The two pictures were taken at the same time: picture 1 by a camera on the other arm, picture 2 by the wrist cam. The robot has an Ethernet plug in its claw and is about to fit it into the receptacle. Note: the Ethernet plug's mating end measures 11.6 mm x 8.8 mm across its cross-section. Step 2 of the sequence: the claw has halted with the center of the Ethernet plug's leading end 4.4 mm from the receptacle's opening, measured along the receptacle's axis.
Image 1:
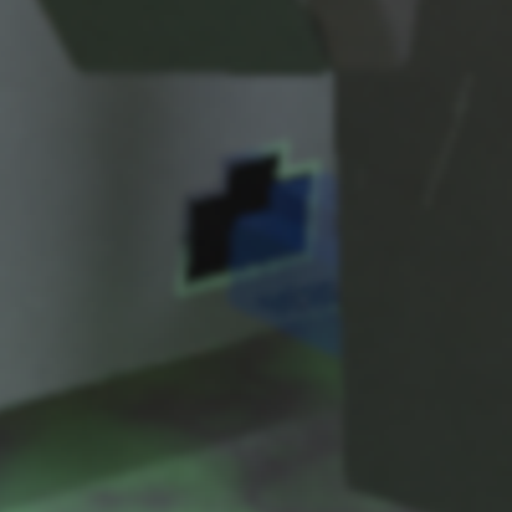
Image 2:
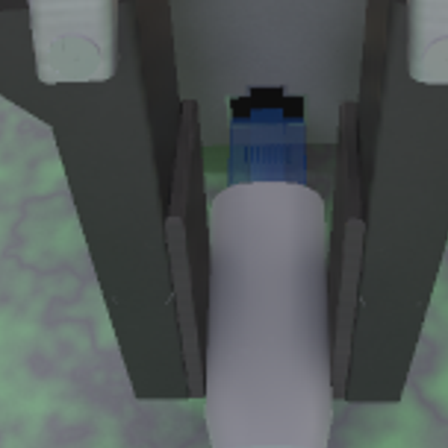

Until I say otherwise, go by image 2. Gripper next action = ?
It's lined up and straight, so slide it straight in.
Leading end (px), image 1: (289,246)
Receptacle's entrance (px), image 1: (248,227)
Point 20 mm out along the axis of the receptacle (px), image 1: (438,316)
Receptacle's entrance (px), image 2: (267,110)
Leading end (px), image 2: (267,130)
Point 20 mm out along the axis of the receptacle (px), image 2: (267,208)
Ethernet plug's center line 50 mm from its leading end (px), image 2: (268,419)
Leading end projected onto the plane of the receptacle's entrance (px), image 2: (267,110)
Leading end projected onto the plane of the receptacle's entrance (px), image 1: (248,227)
